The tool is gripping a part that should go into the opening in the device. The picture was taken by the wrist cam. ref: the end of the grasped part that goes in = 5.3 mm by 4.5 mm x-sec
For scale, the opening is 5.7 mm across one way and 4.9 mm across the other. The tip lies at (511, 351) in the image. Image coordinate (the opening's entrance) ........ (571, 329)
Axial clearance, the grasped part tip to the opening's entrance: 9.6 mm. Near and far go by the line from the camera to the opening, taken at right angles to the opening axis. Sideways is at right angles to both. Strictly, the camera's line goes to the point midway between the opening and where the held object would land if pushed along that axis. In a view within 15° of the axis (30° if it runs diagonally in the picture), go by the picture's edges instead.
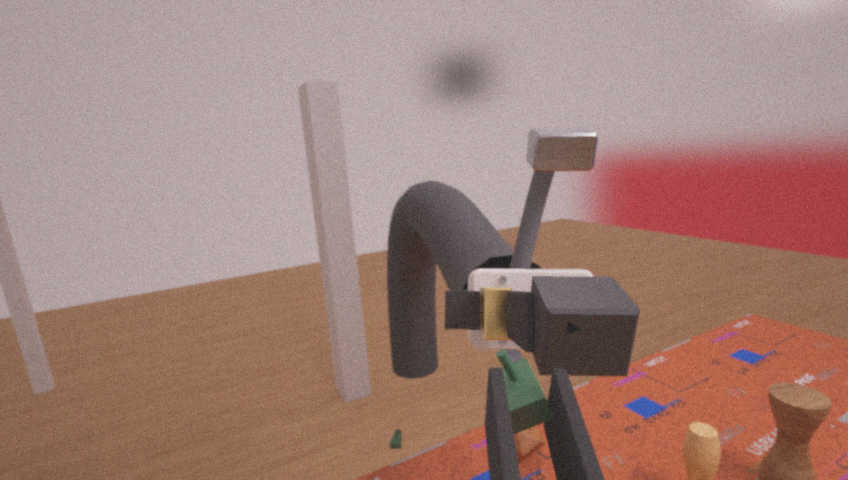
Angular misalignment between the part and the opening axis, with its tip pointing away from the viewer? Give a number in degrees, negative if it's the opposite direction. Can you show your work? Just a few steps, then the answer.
Tip at (511, 351)
20 mm back along its center line: (521, 392)
If it were straight, that would be at (521, 392)
The difference has a component of 0.0 px away from the viewer
At about 2.9 px/mm, that's 0.0 / 2.9 = 0.0 mm
Its back end leans asin(0.0 / 20) = 0° that way
Answer: 0

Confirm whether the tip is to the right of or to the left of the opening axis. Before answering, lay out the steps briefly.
Tip at (511, 351), opening at (571, 329)
Gap along the axis ≈ 9.6 mm
Pushed straight in, it lands at (507, 336)
Its miss has a component of 62.9 px to the left
Scale that way ≈ 2.94 px/mm
Offset = 62.9 / 2.94 = 21.4 mm
Answer: left

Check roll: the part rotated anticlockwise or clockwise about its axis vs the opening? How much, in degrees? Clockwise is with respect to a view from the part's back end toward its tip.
anticlockwise, 29°
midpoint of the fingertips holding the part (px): (523, 396)
